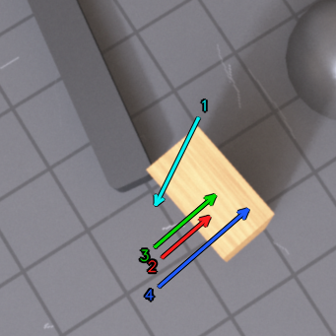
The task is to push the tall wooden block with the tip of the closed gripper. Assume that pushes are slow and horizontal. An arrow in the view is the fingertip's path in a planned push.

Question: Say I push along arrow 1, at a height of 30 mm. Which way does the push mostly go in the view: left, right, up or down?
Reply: down

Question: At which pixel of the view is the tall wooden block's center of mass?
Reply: [214, 203]

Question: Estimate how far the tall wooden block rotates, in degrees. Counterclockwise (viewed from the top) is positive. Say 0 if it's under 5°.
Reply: 52
